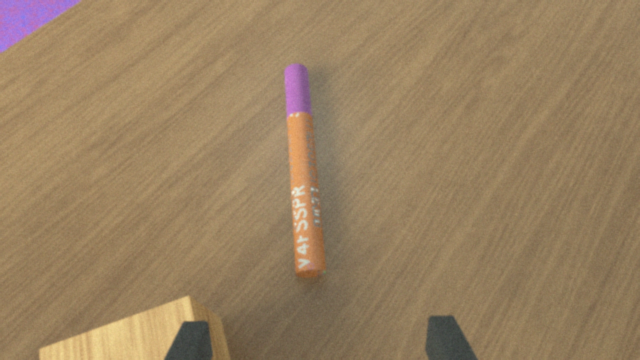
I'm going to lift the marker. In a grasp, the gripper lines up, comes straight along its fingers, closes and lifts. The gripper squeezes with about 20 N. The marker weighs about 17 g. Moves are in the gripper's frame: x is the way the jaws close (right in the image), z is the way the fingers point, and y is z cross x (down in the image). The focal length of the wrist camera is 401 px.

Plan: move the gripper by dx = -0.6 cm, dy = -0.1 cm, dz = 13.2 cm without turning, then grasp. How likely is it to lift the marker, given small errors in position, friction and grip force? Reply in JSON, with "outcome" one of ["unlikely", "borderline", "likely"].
{"outcome": "borderline"}
